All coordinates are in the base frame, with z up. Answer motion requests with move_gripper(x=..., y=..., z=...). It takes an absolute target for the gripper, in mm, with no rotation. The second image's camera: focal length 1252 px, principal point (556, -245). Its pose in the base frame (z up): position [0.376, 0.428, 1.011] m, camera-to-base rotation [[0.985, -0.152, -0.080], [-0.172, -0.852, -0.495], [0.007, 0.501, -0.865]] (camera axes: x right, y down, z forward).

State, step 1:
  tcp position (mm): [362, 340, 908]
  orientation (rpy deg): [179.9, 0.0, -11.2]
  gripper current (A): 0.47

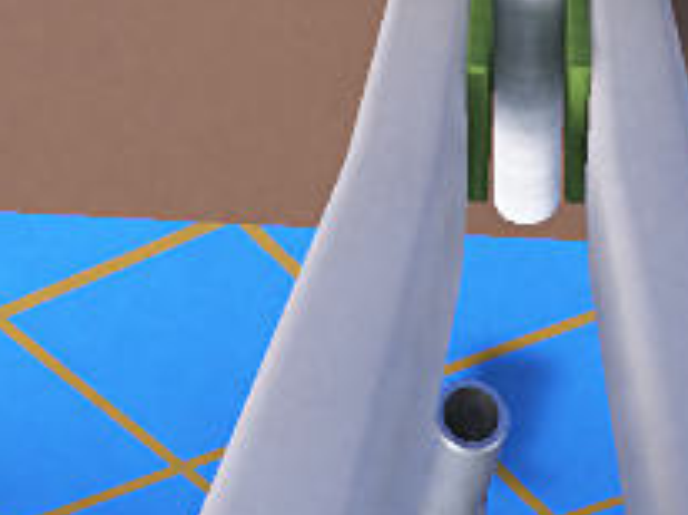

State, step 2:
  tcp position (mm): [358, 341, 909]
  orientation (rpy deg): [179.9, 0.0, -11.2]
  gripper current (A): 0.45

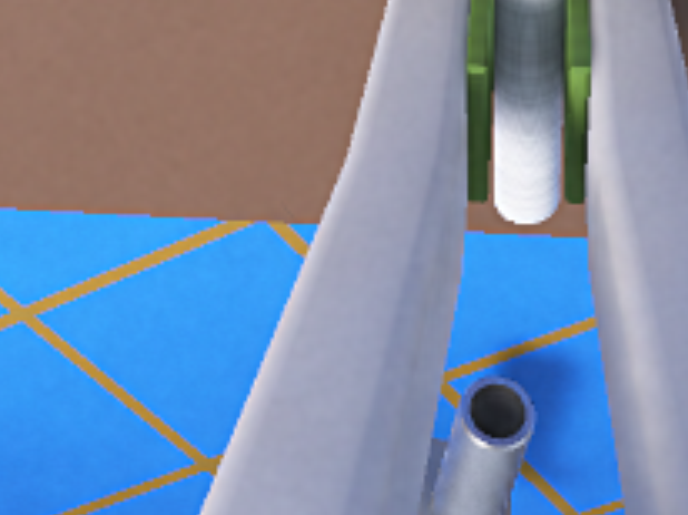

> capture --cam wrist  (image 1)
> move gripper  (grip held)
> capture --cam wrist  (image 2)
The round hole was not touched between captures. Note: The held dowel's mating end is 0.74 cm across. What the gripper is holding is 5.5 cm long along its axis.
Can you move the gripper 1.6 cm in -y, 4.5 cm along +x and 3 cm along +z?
move_gripper(x=403, y=325, z=939)
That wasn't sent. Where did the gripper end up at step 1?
[362, 340, 908]
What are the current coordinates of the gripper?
[358, 341, 909]
